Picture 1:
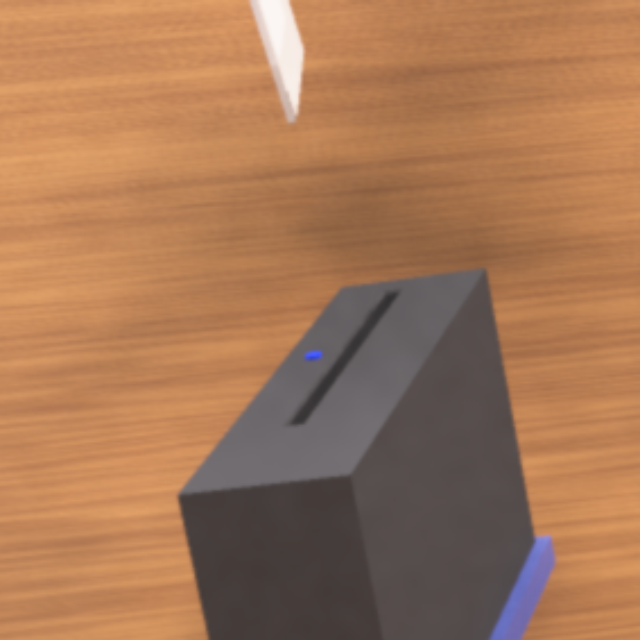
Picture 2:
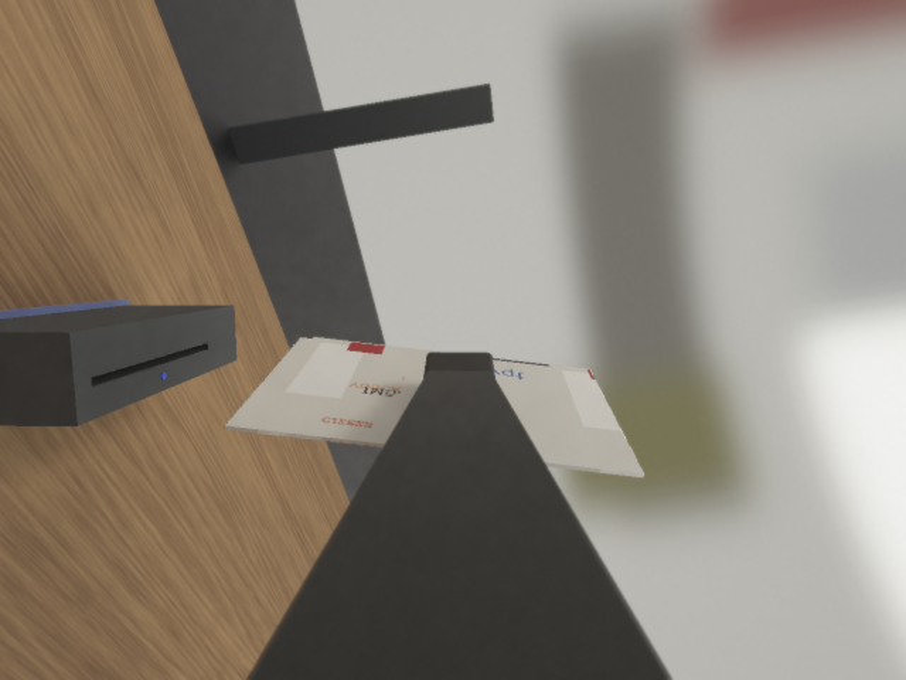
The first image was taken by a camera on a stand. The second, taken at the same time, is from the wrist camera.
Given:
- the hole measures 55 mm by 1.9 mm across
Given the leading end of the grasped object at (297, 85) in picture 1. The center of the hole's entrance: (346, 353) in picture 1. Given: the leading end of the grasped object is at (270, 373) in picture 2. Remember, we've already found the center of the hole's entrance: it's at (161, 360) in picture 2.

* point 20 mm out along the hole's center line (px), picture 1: (314, 192)
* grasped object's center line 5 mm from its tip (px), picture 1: (284, 45)
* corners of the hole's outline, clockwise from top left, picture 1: (384, 292), (399, 290), (302, 422), (286, 424)
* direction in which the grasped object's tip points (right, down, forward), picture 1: [0.29, 0.91, 0.28]
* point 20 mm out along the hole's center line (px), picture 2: (237, 361)
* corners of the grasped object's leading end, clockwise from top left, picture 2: (300, 337), (300, 340), (227, 426), (226, 422)
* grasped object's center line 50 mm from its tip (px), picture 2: (469, 397)
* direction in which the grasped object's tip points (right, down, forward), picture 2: [-0.99, -0.12, -0.01]
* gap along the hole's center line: 31.3 mm
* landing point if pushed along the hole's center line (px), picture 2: (145, 373)
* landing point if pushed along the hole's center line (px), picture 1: (346, 336)
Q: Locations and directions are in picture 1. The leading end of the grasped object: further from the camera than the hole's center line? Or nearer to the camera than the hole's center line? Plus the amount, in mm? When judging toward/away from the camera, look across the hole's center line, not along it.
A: further, 8.1 mm
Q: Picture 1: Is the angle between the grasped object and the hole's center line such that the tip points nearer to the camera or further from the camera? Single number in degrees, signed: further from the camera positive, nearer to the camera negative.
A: -1.7
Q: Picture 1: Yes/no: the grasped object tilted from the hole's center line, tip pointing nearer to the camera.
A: yes
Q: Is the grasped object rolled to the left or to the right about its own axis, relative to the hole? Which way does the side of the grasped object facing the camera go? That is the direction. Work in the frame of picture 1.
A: right
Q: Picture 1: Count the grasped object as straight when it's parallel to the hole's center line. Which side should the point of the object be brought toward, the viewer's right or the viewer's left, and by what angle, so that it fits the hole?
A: The viewer's left, 6.3°
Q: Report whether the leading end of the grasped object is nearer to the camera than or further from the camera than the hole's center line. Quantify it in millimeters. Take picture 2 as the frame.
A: nearer, 7.5 mm
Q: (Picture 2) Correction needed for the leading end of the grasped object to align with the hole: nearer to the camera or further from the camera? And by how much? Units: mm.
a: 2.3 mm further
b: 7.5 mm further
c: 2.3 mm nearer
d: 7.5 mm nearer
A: b
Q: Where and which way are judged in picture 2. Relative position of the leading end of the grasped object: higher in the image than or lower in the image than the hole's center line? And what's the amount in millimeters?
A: lower, 3.2 mm
